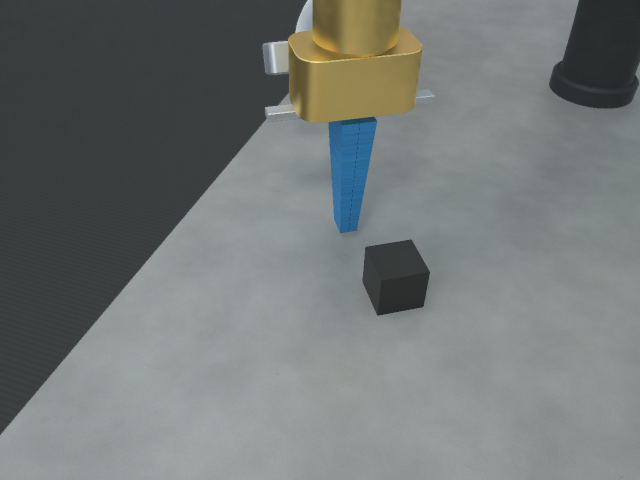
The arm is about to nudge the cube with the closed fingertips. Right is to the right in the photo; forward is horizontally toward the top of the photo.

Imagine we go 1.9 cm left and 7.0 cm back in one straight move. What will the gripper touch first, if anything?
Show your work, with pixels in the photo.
Path of the gripper's tip: [345, 226] to [320, 292]
Height above the table: 1.2 cm to 1.2 cm
Nothing is in the way.
Answer: Nothing
